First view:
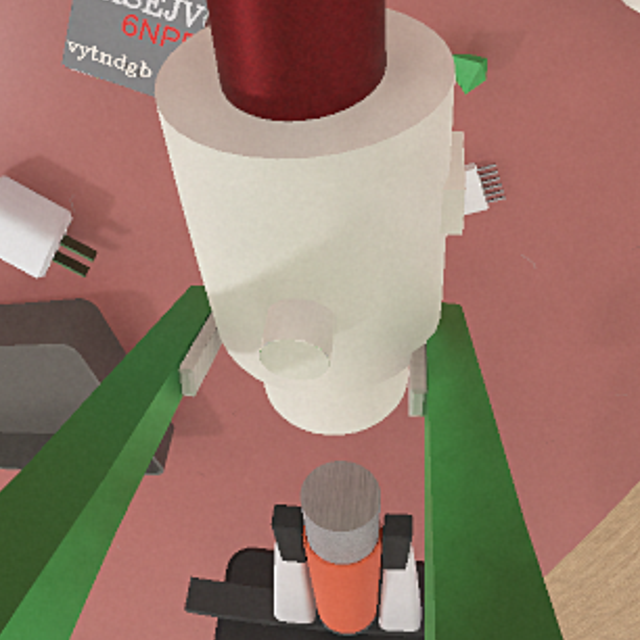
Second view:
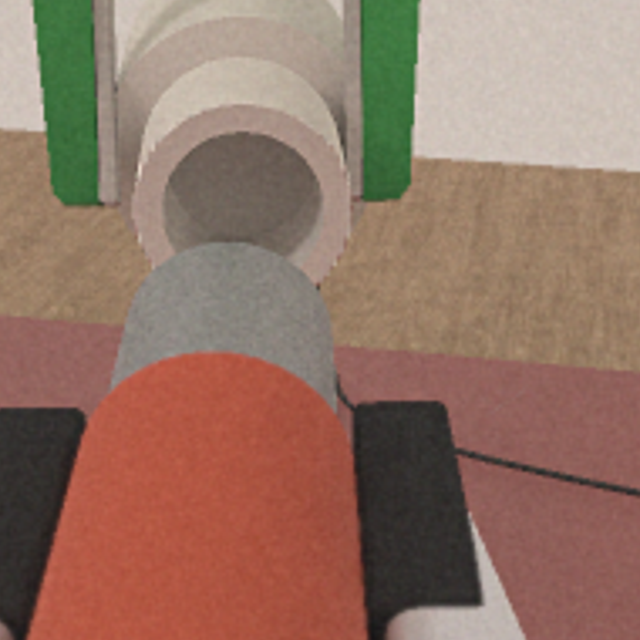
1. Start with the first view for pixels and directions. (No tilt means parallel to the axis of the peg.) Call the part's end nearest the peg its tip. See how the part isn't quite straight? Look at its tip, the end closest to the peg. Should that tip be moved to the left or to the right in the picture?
Left
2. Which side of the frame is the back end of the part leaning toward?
Left
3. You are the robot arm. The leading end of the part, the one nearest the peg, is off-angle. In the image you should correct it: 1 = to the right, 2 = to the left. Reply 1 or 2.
2
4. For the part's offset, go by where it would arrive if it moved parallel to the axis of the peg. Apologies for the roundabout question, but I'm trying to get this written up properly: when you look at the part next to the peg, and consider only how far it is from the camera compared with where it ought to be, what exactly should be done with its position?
Move it closer to the camera
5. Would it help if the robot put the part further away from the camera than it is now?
No
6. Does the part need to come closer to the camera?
Yes.
